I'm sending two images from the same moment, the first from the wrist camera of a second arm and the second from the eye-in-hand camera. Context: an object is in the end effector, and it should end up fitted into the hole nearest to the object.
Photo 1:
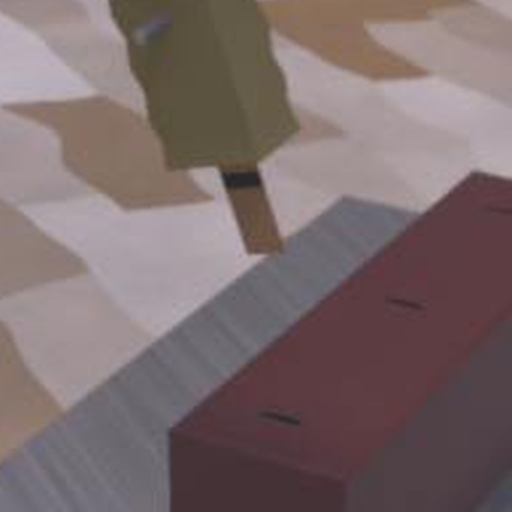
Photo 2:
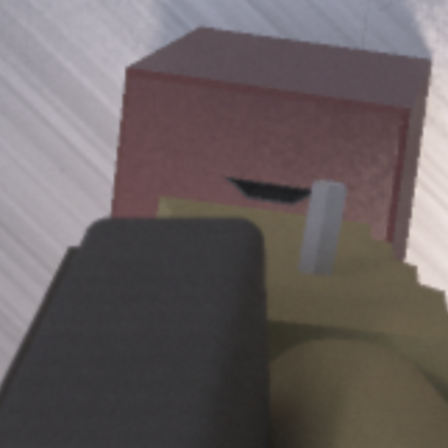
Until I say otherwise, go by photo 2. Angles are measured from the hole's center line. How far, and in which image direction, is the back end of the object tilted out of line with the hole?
18° to the right
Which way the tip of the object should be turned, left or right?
It should be turned to the right.
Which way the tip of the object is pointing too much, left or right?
It points too much to the left.
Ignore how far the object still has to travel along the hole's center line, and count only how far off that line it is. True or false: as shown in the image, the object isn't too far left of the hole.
True
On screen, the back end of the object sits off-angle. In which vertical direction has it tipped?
Up
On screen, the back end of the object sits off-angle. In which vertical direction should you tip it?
Down
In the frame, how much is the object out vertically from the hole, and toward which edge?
2.5 mm, toward the top edge
